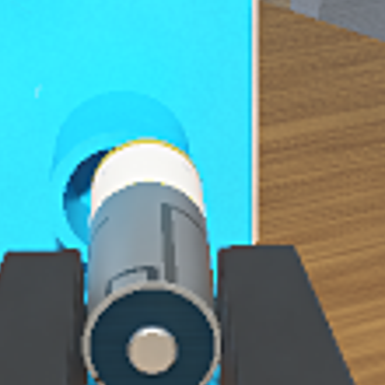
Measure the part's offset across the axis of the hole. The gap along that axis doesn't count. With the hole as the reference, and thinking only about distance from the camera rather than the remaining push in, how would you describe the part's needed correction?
Further from the camera
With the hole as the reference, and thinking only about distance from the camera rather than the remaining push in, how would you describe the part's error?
Closer to the camera than the target
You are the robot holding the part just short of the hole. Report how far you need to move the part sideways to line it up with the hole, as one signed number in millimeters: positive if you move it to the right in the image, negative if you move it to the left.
-3.4 mm
